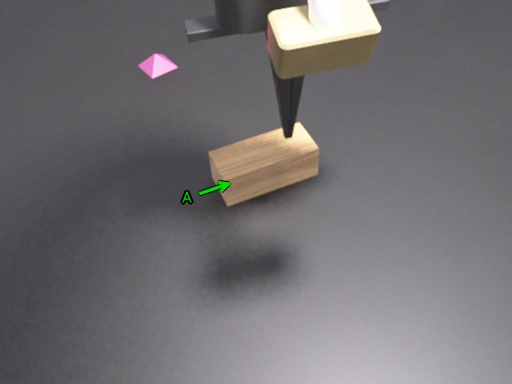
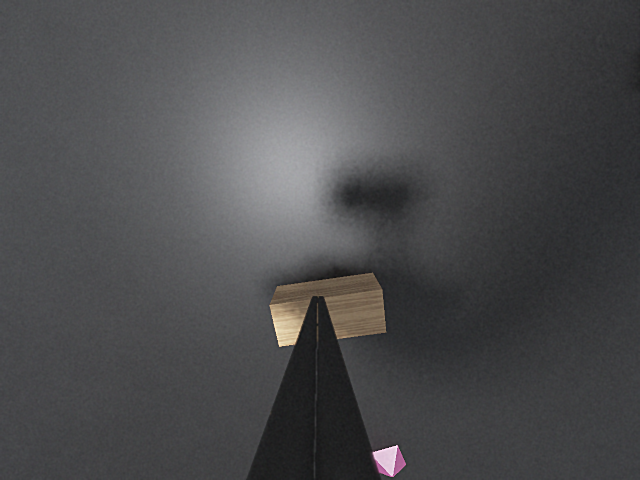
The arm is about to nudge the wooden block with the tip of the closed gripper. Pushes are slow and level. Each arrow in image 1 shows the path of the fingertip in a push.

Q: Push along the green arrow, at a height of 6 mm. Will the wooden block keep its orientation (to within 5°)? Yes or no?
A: Yes
